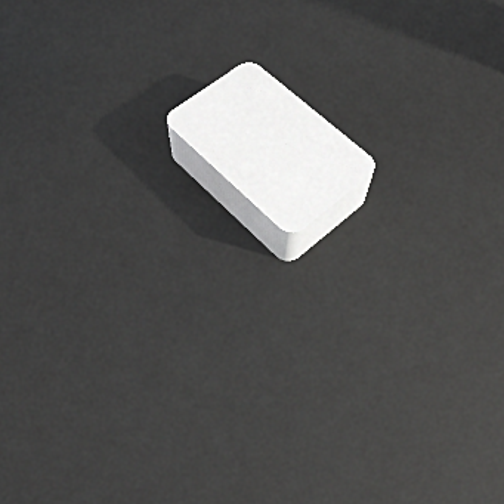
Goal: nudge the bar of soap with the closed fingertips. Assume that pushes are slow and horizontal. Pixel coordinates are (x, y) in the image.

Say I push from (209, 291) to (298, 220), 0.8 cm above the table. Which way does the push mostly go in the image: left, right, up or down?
right

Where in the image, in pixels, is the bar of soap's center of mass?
(267, 158)

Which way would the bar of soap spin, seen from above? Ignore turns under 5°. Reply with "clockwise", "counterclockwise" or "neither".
counterclockwise
